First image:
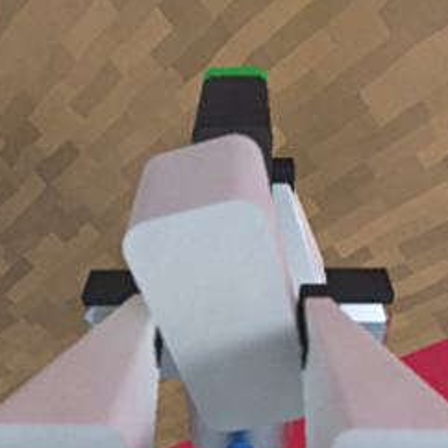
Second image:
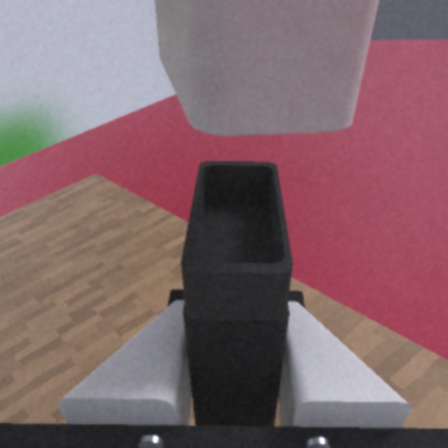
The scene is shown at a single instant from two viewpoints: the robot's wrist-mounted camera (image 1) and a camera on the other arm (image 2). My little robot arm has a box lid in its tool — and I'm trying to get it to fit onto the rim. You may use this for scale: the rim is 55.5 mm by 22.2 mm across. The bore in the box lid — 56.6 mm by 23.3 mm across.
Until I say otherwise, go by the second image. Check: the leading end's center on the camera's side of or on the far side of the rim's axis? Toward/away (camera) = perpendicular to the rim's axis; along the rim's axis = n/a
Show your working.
The second image: leading end at (238, 84), rim at (237, 205)
The first image: leading end at (230, 258), rim at (233, 235)
Let g be the gap along the axis, d the offset away from the second image's camera, and s the offset to the right in the second image
s ≈ -0.2 mm
In the second image it looks 24.4 mm out along the axis: 0.9 g + 0.44 d = 24.4
In the first image it looks 5.9 mm out along the axis: 0.49 g - 0.87 d - 0.05 s = 5.9
Solving: g = 23.9 mm, d = 6.7 mm
So: far side
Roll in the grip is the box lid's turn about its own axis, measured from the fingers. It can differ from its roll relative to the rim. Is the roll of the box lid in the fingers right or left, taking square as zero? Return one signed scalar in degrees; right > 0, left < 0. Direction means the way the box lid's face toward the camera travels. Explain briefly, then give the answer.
Across its leading end, its midline runs from (171, 85) to (301, 83)
Square in the fingers, that would run from (171, 80) to (305, 88)
So it's rolled about 16° right
So: 16
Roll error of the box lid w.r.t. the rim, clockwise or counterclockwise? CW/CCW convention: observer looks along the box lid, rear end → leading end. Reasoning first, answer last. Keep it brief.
Across its leading end, its midline runs from (171, 85) to (301, 83)
Matched to the rim, that would run from (171, 81) to (304, 87)
So it's rolled about 14° counterclockwise
So: counterclockwise
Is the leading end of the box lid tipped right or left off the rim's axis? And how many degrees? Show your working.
Leading end at (238, 84)
10 mm back along its center line: (240, 25)
If it were straight, that would be at (239, 25)
The difference has a component of 1.3 px right
At about 5.14 px/mm, that's 1.3 / 5.14 = 0.3 mm
Its rear end leans asin(0.3 / 10) = 2° that way, so its leading end points left
So: 2 degrees left
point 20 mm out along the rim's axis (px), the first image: (231, 272)
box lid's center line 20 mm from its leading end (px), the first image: (230, 305)
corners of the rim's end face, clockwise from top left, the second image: (199, 160), (276, 161), (294, 273), (178, 272)
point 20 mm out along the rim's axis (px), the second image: (238, 114)
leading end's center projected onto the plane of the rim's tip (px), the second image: (237, 193)
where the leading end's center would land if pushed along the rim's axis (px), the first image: (232, 215)
